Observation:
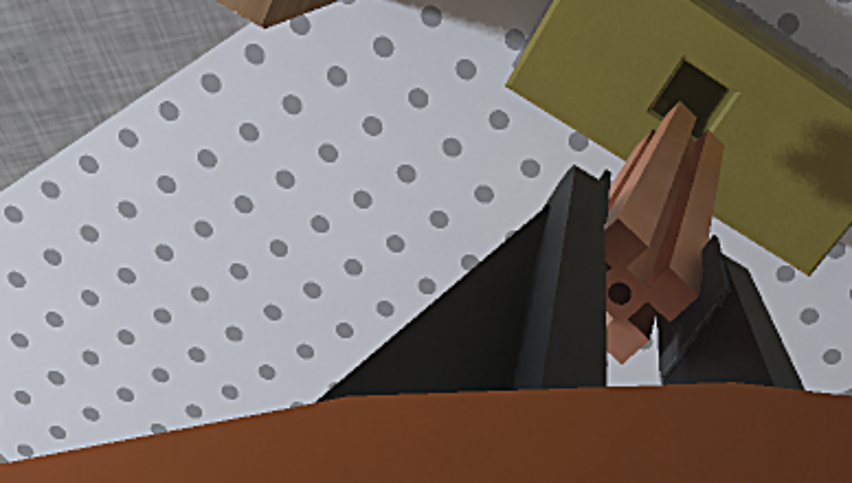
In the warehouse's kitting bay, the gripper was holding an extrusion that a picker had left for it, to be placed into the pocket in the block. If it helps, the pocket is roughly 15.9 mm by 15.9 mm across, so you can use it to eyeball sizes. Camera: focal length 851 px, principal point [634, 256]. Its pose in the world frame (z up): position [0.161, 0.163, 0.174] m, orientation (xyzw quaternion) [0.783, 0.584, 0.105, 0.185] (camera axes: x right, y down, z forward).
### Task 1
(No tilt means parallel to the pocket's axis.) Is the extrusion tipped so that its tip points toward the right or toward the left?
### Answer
Its tip points toward the right.

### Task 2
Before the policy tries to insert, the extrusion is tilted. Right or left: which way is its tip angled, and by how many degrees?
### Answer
Right, 5 degrees

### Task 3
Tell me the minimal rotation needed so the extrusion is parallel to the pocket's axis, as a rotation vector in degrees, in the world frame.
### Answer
[-3, 6, 0]

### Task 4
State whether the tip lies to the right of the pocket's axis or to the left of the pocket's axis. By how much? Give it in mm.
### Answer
3 mm left

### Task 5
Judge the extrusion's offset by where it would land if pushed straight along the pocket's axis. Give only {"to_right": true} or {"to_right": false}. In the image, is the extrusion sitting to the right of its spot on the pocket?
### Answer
{"to_right": false}

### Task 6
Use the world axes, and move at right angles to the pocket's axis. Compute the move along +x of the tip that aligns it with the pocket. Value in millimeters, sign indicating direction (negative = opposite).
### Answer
-4

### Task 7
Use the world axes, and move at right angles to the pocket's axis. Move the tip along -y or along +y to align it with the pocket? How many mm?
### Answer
4 mm +y

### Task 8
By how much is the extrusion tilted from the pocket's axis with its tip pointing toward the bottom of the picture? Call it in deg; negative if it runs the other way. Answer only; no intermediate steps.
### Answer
+5

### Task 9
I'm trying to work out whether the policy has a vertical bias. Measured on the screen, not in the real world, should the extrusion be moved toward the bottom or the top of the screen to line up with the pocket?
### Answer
Top

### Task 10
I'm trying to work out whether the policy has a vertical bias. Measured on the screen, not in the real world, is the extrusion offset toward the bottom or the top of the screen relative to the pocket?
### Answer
Bottom

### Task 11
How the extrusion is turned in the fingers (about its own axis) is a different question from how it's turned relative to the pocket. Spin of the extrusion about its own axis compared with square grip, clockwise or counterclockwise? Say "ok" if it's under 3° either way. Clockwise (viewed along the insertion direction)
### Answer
clockwise

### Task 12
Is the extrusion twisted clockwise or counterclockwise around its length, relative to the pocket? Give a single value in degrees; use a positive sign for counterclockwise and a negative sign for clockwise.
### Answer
-11
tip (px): [680, 145]
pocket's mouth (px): [692, 102]
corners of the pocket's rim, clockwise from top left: [684, 60], [735, 93], [700, 142], [651, 110]
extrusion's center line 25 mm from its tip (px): [670, 168]
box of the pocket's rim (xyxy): [651, 60, 735, 142]
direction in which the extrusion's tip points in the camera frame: [0.13, -0.33, 0.94]

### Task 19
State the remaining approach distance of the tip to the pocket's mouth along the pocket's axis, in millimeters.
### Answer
Unclear when looking along the axis: about 10 to 34 mm. A side view would help.
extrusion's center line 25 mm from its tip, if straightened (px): [680, 179]
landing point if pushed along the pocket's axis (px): [680, 119]
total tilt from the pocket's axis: 7°
